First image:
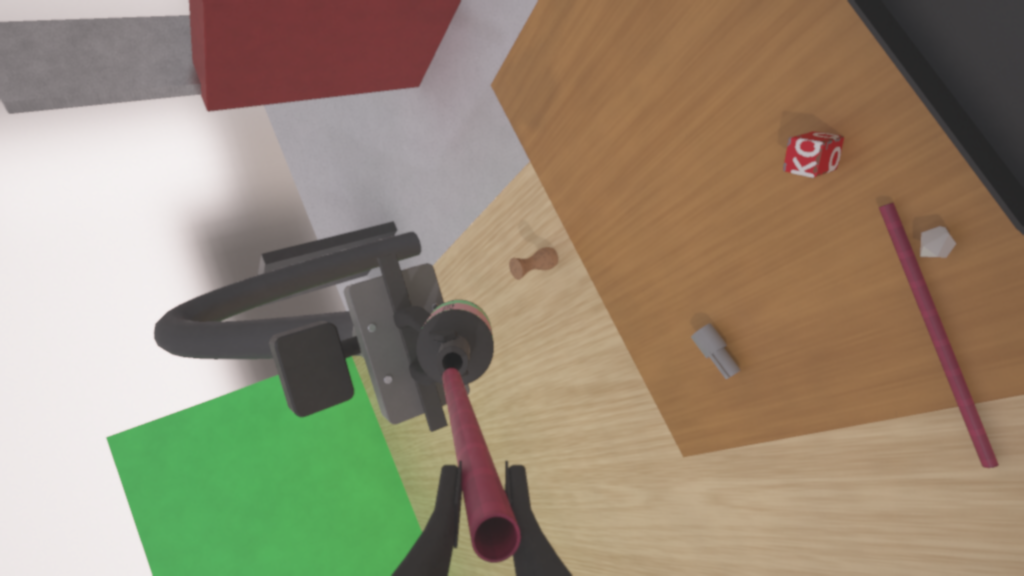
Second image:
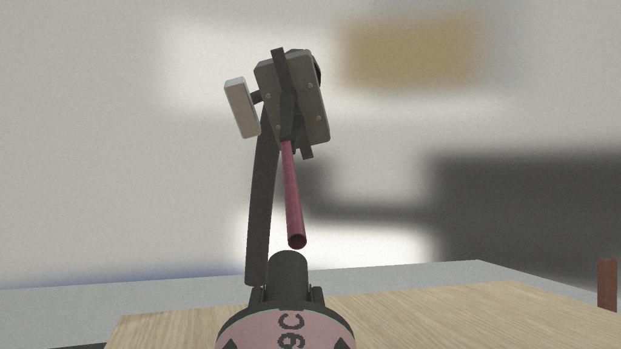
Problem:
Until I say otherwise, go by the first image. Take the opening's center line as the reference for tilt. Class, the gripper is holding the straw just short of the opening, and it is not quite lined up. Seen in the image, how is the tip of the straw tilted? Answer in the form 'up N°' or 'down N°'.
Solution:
down 4°

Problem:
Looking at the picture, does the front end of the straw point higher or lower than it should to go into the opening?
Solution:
lower

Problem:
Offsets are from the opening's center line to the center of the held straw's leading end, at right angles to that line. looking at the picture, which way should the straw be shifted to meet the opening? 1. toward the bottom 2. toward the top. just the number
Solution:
2

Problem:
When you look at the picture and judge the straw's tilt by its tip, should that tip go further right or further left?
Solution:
The tip should go further right.

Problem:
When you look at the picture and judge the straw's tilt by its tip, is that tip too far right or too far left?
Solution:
The tip is too far left.

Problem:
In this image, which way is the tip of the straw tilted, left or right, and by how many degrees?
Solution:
Left, 5 degrees
